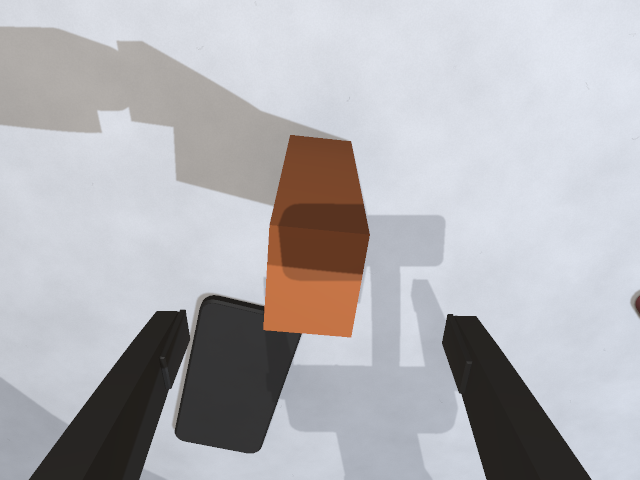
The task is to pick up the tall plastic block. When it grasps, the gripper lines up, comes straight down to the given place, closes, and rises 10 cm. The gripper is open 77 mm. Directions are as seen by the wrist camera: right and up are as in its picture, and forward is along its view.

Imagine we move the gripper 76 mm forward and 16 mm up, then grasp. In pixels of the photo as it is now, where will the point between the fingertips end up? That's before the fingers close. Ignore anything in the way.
(317, 260)

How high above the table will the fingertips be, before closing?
67 mm

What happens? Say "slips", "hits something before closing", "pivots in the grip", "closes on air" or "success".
success

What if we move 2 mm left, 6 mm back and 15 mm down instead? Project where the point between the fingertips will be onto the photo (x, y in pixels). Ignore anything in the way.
(307, 382)

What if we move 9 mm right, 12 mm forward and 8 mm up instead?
(345, 295)

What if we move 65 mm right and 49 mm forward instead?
(474, 303)
